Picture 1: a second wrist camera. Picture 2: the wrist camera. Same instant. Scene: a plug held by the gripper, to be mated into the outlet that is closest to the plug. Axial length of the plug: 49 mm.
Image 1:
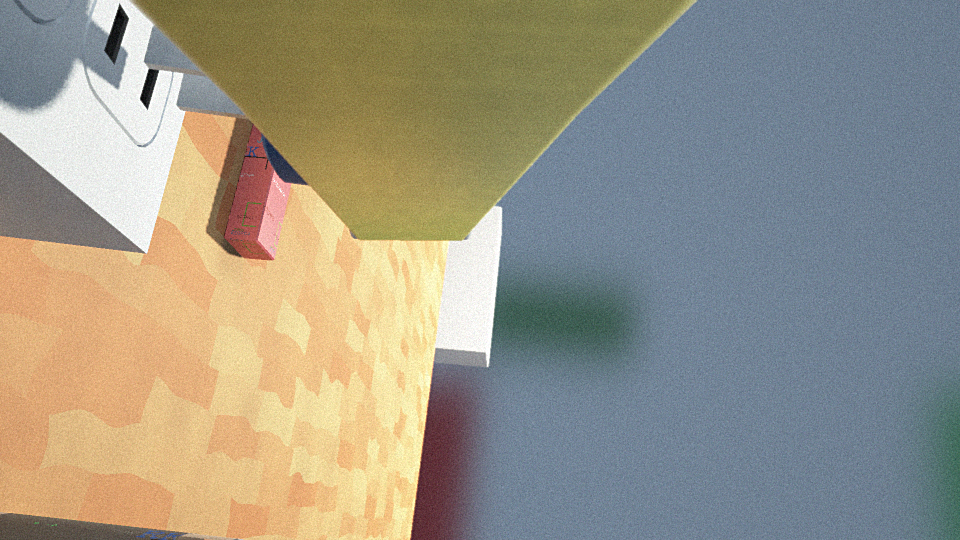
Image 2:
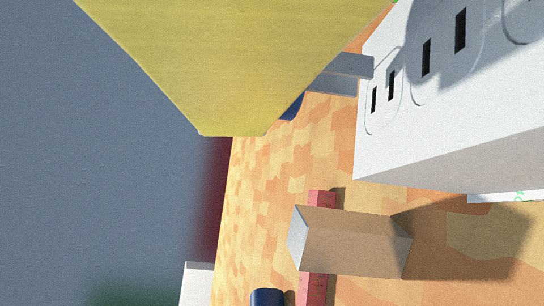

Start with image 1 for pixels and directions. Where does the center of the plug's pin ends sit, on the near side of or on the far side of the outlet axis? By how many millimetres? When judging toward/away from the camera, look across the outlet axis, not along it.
3.6 mm to the near side
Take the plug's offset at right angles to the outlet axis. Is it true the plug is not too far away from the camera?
Yes
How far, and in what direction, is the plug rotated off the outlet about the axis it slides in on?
4 degrees counterclockwise
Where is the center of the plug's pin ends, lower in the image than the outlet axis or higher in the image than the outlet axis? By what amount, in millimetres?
0.7 mm lower
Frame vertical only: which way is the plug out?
Toward the bottom
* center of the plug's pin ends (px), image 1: (165, 69)
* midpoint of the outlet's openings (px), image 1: (134, 60)
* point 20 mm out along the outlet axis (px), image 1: (264, 78)
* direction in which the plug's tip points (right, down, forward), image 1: [-0.99, -0.12, -0.06]
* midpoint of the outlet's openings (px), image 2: (382, 93)
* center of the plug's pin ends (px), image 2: (364, 78)
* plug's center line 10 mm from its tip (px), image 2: (330, 73)
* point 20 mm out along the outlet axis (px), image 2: (314, 83)
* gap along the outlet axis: 6.3 mm
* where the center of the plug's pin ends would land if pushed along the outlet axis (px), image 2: (386, 81)
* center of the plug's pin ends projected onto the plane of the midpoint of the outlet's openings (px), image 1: (123, 63)
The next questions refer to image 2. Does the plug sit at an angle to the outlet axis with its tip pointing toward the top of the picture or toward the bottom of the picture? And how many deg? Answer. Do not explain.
0°
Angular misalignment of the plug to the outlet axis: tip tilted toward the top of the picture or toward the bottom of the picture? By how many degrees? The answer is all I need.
0°
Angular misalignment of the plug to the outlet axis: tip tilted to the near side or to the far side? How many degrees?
0°
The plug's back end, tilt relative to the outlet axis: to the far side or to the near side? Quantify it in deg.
0°
